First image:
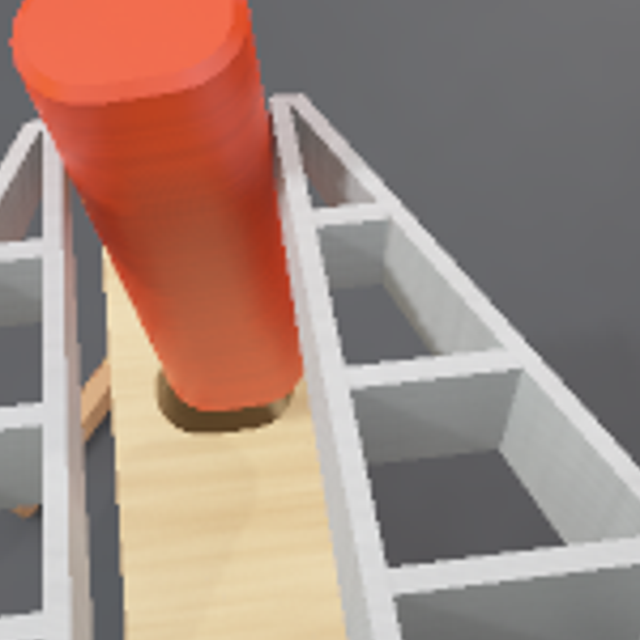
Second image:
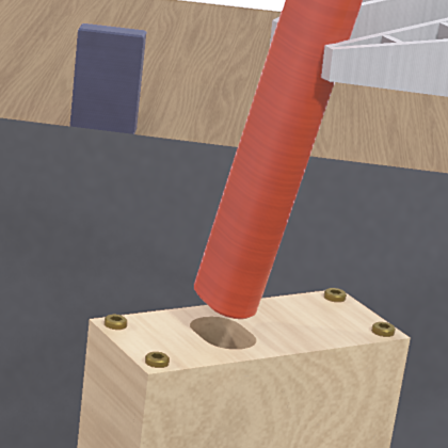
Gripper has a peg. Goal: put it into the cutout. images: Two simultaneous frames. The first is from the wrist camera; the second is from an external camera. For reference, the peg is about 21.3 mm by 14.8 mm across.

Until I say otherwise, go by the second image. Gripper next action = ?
Tilt the peg's tail end 10° left, pivoting on its tip. Shift the peg 1 mm right and 2 mm toward the camera. Then slide it straight in.
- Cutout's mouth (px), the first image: (224, 384)
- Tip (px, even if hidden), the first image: (236, 361)
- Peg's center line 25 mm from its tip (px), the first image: (219, 306)
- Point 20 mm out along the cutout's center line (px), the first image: (222, 325)
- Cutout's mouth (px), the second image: (223, 332)
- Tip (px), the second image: (223, 302)
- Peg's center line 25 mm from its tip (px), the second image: (250, 222)
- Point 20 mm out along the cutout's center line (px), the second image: (231, 266)
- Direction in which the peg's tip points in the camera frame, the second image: [-0.24, 0.86, 0.45]
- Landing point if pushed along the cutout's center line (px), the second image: (220, 329)
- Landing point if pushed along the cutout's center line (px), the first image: (237, 384)
